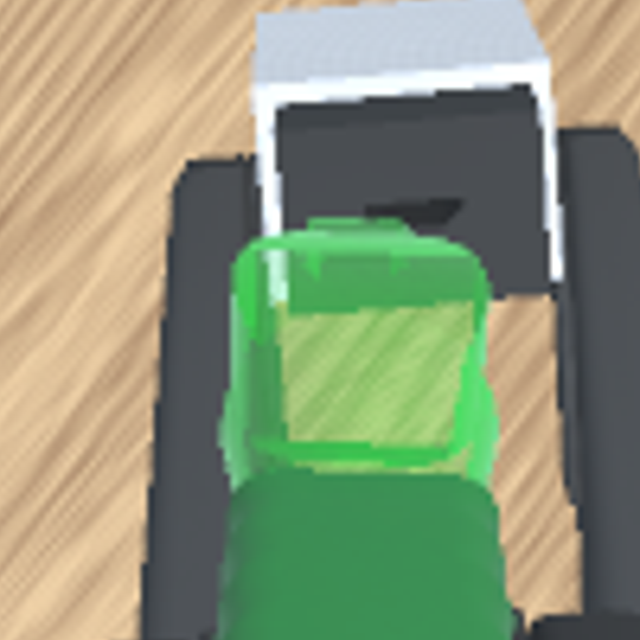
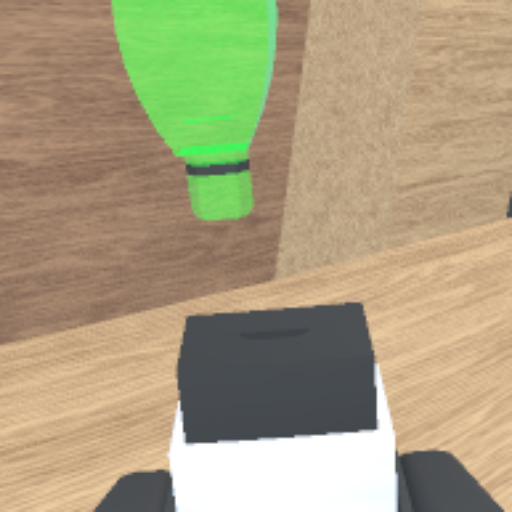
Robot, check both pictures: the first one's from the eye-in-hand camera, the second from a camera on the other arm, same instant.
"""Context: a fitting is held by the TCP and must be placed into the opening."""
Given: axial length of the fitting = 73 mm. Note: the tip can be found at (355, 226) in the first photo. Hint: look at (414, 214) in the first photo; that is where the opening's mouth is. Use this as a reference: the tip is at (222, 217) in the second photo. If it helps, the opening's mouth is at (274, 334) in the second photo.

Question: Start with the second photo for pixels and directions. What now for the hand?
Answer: Twist the fitting 6.7 deg counterclockwise, as seen from its back end. Move the fitting 4 mm right and 3 mm towards the camera. Then guide it straight in.
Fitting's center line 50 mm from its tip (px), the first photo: (361, 554)
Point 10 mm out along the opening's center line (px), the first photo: (421, 257)
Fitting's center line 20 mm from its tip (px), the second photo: (197, 16)
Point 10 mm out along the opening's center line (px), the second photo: (266, 239)
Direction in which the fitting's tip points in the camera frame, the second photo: [0.13, 0.96, 0.24]
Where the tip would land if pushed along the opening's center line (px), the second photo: (233, 326)
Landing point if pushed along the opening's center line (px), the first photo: (351, 178)
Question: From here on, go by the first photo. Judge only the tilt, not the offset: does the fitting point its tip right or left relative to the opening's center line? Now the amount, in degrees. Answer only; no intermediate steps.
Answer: Right, 1.0 deg
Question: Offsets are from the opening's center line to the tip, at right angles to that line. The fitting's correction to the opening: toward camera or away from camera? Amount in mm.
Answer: Away from camera, 3 mm.
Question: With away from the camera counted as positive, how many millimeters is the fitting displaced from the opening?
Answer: -3 mm
